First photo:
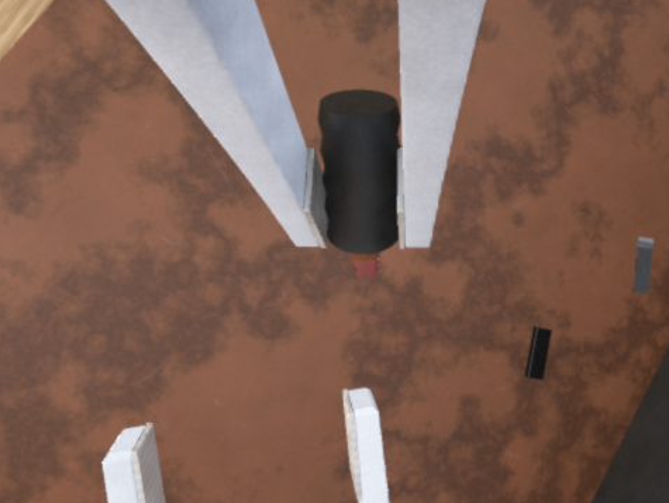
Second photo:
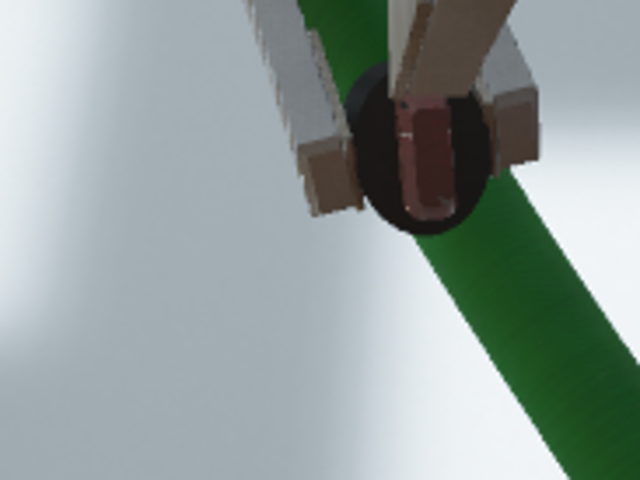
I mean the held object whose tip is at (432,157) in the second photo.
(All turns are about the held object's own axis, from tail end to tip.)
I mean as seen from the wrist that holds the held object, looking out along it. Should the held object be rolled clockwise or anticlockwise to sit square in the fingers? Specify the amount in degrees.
9° clockwise
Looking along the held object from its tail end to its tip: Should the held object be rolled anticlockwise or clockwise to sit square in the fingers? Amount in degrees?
9° clockwise
